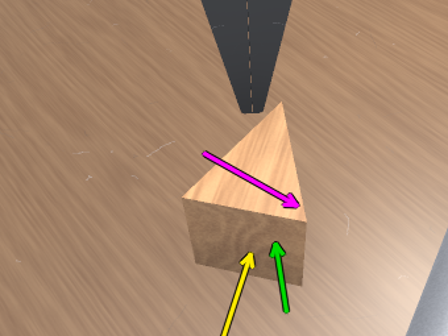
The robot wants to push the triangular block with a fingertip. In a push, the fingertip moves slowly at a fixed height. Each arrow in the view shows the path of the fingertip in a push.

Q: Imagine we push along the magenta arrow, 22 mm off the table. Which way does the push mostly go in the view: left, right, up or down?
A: right

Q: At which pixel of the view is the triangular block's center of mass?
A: [258, 206]

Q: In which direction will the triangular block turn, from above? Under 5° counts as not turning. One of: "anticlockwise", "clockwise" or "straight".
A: clockwise
